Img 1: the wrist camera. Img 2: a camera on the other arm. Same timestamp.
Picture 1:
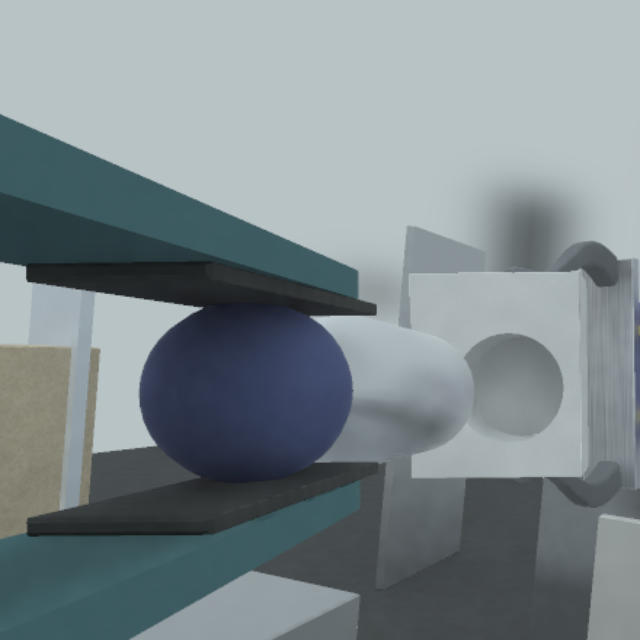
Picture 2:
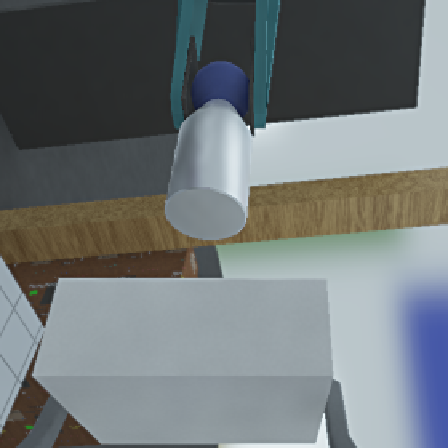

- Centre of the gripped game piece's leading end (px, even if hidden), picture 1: [415, 392]
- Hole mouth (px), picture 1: [508, 387]
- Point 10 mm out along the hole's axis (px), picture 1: [501, 388]
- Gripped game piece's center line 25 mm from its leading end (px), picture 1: [369, 392]
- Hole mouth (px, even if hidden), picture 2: [188, 322]
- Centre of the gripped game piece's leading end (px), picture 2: [205, 216]
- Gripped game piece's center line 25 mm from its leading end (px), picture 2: [213, 161]
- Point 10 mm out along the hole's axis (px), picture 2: [191, 289]
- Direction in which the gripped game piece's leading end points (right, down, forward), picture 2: [-0.03, 0.83, -0.55]
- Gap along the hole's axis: 45 mm
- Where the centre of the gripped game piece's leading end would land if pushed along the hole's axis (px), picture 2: [194, 342]
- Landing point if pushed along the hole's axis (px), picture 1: [469, 388]
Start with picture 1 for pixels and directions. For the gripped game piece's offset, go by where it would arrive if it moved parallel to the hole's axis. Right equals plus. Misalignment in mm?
-12 mm
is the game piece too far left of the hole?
yes
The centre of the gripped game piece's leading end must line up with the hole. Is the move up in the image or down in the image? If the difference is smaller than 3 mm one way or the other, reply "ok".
ok
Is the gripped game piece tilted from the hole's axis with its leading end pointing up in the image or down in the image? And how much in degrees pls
1.8 degrees down
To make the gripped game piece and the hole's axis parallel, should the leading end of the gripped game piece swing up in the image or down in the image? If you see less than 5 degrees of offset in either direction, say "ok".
ok
